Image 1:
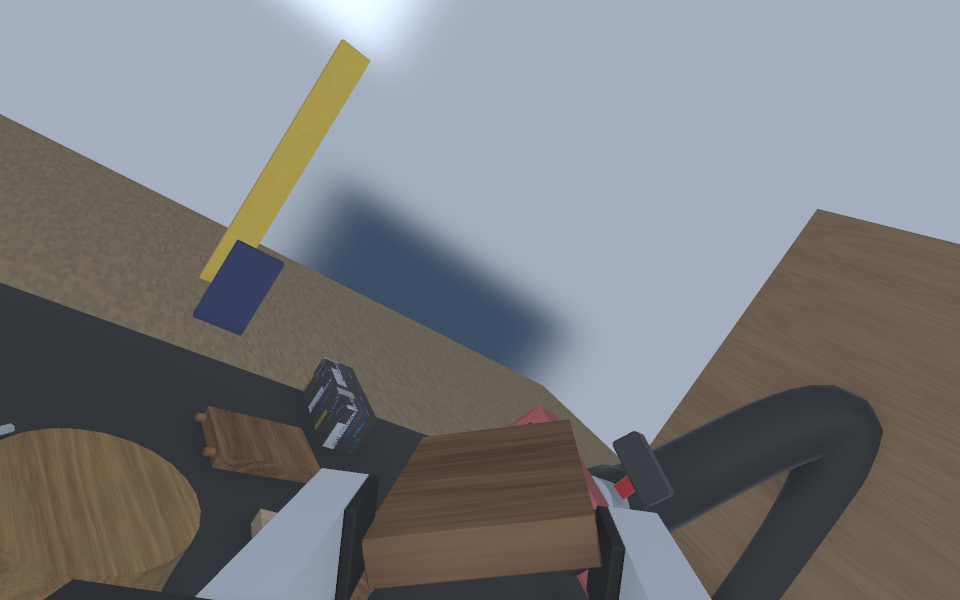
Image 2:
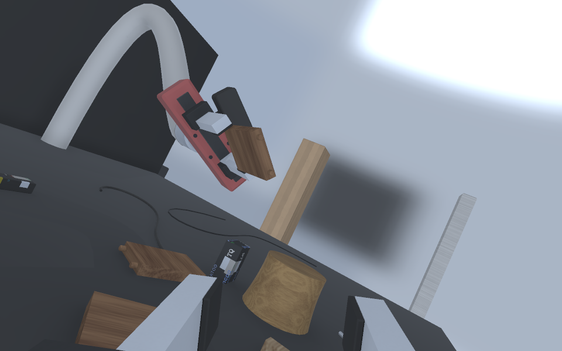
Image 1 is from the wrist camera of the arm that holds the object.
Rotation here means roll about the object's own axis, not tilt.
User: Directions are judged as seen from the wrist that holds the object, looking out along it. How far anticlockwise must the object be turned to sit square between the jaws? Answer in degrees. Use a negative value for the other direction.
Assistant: -15
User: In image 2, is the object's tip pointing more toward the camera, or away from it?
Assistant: toward
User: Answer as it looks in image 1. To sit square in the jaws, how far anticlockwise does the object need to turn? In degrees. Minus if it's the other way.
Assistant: -15
